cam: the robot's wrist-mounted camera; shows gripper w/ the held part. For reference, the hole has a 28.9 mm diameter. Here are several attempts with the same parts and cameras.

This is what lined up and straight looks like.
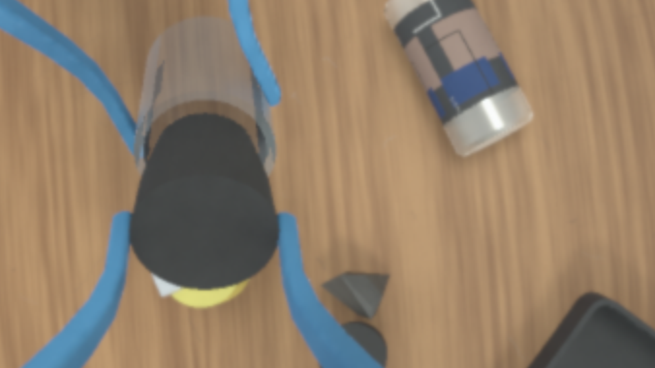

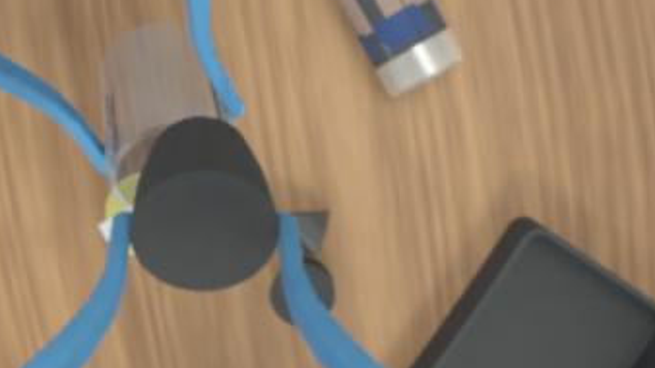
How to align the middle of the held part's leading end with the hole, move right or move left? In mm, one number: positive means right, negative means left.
-6.3
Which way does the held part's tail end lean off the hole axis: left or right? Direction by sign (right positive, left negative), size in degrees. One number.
-4.8
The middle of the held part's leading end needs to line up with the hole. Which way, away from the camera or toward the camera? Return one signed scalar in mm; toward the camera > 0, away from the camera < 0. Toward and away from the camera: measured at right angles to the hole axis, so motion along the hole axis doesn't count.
-6.3
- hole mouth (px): (176, 175)
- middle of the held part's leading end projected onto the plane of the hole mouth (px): (198, 151)

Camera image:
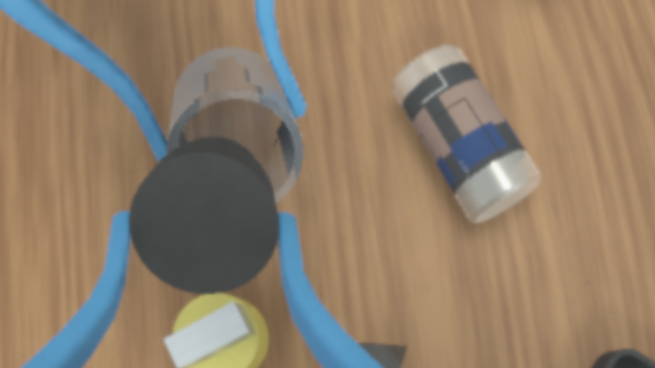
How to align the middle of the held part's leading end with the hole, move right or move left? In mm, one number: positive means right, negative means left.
5.3
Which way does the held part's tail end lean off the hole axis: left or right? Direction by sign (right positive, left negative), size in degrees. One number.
-4.4
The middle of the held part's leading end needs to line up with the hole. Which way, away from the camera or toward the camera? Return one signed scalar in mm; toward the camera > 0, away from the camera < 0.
4.3
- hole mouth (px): (235, 155)
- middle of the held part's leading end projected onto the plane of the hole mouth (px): (214, 173)

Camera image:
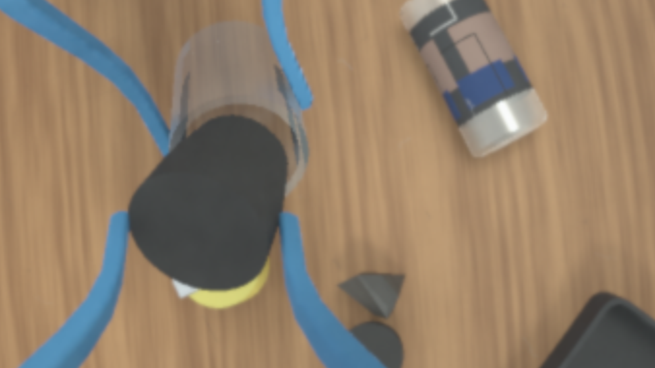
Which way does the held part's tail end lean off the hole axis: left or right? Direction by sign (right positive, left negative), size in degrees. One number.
-19.2
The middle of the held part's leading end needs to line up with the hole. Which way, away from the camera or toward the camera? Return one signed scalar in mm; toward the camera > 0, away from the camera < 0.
-2.0
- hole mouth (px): (238, 156)
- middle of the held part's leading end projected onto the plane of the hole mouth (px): (238, 149)

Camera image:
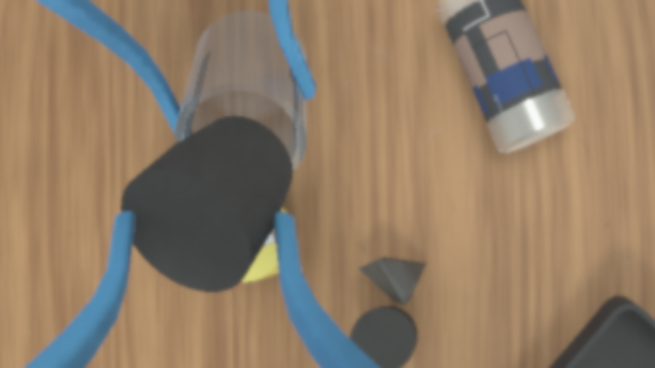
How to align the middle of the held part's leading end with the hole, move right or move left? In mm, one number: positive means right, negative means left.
-2.0
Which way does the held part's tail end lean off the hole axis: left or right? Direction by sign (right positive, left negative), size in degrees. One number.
-21.9
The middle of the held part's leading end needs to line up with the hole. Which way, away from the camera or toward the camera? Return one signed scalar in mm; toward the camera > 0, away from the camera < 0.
-6.7
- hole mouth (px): (240, 140)
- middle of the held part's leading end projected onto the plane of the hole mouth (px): (250, 118)

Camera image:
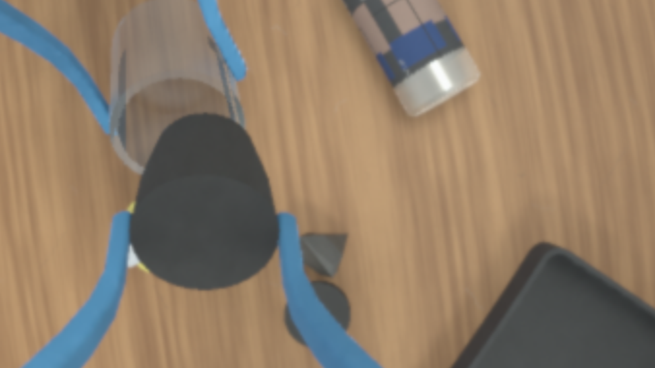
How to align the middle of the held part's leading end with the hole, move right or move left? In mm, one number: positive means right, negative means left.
-5.6
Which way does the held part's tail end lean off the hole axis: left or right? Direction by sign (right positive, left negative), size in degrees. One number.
-5.1
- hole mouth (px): (177, 128)
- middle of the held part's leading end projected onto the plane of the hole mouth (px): (200, 127)

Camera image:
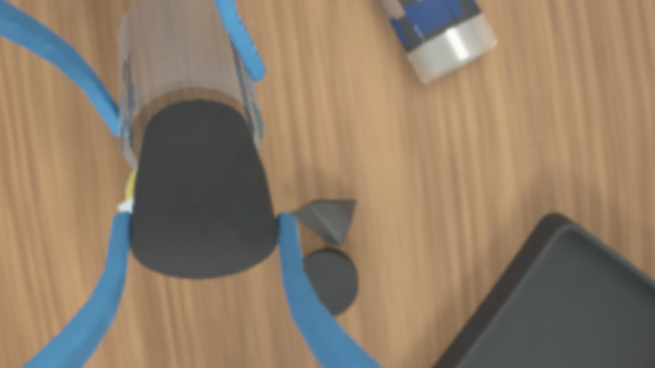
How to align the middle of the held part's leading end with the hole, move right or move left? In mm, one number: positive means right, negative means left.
-1.0
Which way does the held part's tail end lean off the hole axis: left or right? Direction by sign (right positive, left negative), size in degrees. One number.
-2.3
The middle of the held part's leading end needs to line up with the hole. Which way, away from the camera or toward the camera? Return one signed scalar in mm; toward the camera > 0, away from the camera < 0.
-2.7
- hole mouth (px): (192, 137)
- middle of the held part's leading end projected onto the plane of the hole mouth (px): (195, 127)

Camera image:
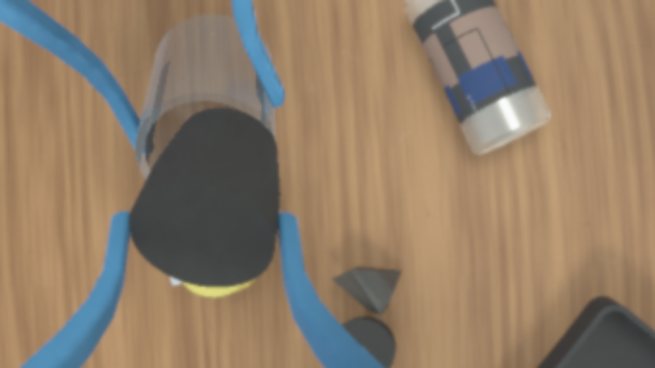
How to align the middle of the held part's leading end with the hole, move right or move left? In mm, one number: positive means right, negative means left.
-4.9
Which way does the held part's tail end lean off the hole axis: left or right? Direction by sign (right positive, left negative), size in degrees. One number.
-8.8
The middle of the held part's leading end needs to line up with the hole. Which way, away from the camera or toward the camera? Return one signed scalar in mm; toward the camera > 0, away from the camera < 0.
-3.4
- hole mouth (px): (205, 153)
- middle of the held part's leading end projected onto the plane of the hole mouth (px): (227, 143)
